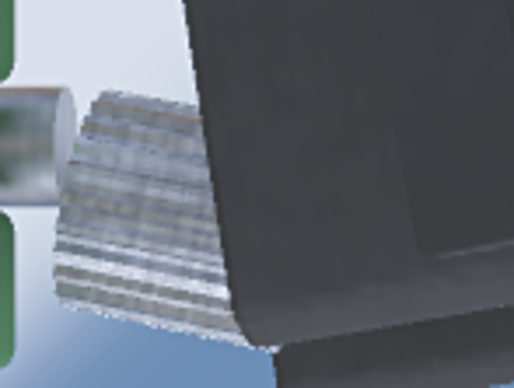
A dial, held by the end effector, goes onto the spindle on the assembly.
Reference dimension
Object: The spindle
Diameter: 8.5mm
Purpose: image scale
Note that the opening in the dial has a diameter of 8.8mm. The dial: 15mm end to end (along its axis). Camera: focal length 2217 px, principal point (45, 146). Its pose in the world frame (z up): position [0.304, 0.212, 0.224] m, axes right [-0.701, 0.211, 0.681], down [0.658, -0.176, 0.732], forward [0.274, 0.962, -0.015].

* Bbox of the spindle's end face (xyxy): [54, 86, 78, 207]
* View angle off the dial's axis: 76°
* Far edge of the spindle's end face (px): (78, 147)
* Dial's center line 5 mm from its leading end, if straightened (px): (159, 198)
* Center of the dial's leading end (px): (87, 198)
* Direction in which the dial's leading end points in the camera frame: [-0.95, -0.19, 0.26]
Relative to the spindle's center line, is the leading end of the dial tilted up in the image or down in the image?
Up
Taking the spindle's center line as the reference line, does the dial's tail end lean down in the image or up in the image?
Down
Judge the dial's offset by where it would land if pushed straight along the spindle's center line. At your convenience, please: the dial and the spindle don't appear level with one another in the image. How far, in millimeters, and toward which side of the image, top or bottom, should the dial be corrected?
Toward the top, 3.5 mm
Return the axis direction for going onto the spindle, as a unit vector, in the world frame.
[0.74, 0.00, -0.67]
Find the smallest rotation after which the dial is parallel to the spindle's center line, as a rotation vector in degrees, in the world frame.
[-3, -10, -4]
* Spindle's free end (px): (66, 146)
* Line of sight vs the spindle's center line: 78°
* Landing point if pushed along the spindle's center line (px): (64, 198)
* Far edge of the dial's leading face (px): (111, 197)
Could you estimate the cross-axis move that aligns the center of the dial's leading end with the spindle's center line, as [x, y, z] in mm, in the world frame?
[-2.2, 1.4, -2.5]
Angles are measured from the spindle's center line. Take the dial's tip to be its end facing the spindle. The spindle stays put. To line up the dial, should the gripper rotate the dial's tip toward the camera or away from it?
Rotate the tip 3° toward the camera.
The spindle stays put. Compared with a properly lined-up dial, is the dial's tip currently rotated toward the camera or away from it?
The tip is rotated 3° away from the camera.
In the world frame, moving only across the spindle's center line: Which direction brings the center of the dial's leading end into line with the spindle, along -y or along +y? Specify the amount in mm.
+y, 1.4 mm
